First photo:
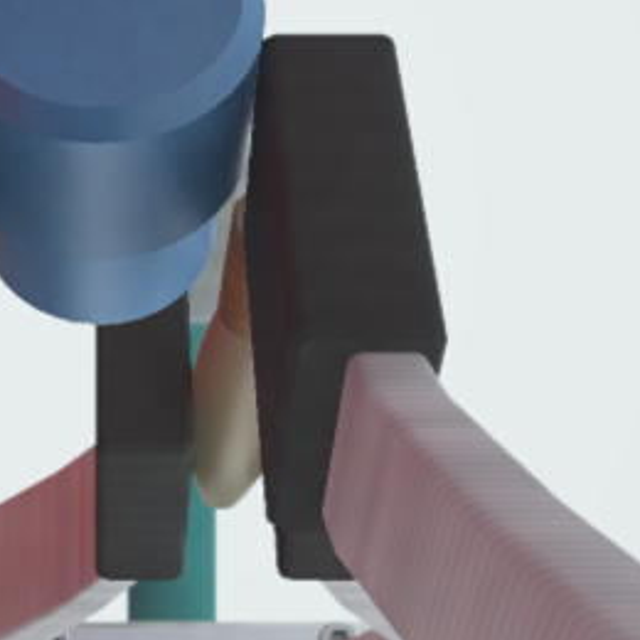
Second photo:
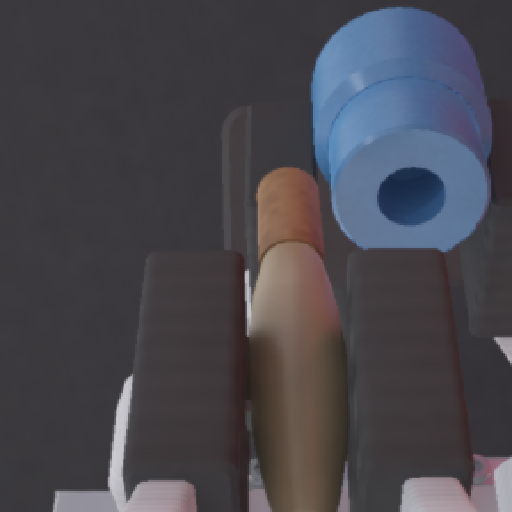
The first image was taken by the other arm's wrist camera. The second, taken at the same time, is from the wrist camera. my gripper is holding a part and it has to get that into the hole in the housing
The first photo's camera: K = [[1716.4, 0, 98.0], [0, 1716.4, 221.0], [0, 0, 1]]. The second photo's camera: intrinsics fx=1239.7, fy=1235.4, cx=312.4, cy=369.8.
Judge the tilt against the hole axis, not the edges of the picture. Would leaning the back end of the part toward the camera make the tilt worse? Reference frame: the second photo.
No

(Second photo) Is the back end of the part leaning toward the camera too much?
No

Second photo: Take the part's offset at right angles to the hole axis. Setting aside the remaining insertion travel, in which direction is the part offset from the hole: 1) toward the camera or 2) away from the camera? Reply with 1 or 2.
1

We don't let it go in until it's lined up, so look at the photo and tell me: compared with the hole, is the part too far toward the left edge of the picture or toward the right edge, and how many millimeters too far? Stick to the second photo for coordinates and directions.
Toward the left edge, 12 mm
